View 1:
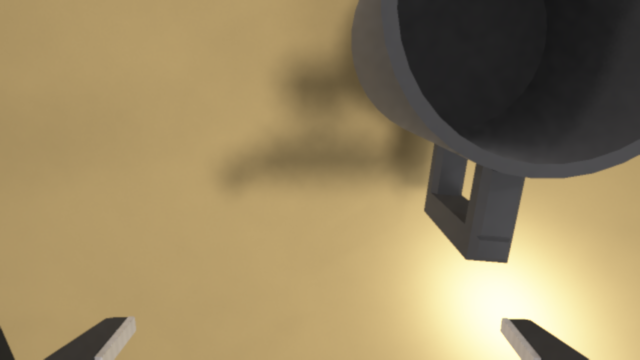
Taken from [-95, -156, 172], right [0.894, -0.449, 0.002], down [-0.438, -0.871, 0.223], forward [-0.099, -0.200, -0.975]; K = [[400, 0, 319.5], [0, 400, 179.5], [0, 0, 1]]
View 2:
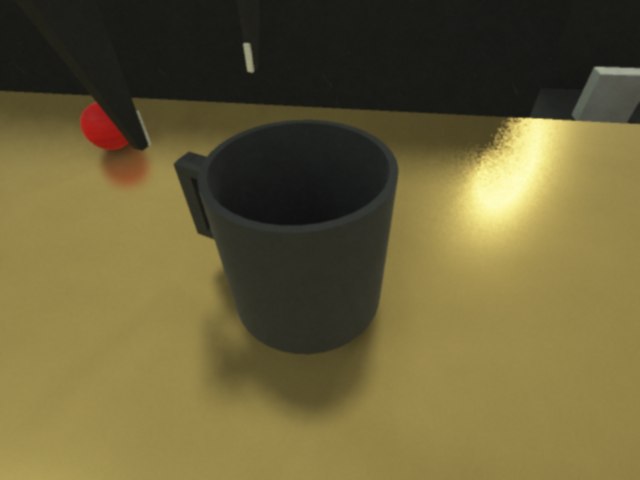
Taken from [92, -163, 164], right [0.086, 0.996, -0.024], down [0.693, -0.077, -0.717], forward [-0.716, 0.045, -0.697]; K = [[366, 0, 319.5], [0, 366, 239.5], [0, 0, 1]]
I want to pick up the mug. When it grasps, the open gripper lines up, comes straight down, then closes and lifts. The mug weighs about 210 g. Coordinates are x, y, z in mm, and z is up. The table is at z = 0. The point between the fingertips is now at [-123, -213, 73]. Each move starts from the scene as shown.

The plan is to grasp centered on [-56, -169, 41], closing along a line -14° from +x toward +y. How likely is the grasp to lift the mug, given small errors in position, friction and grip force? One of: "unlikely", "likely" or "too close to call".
unlikely

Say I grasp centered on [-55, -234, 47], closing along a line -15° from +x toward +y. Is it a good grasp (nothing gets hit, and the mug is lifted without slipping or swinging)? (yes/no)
no

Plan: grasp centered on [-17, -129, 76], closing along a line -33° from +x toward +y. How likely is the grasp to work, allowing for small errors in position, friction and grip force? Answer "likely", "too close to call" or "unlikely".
unlikely

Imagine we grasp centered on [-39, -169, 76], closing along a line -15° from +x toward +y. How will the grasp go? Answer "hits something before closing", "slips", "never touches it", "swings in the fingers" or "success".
success

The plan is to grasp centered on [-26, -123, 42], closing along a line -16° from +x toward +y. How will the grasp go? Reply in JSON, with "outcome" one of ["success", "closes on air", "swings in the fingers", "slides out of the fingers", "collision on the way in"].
{"outcome": "slides out of the fingers"}

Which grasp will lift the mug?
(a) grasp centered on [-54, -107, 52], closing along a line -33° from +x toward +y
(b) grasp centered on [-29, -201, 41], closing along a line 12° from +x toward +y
(b)

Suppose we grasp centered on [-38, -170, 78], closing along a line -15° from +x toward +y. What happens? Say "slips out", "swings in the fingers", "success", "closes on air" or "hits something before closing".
success

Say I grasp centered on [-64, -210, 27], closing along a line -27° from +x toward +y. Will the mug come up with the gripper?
Yes.

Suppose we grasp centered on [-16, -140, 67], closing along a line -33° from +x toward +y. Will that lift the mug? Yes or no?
No

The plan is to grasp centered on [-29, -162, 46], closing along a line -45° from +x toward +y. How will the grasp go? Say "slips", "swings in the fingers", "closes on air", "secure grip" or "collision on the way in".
secure grip
